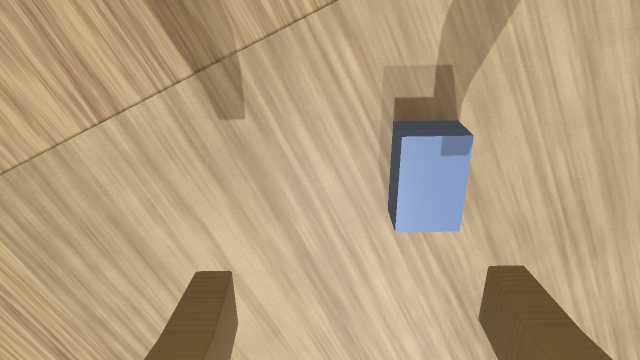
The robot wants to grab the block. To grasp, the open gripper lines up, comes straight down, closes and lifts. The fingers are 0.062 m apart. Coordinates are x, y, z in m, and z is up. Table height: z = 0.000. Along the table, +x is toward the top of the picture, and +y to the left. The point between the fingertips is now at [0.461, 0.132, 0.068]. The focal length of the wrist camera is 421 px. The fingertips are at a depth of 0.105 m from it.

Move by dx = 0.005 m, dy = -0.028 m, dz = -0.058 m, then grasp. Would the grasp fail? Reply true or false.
false

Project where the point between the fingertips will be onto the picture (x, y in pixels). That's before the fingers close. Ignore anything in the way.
[419, 179]

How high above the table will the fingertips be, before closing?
0.010 m
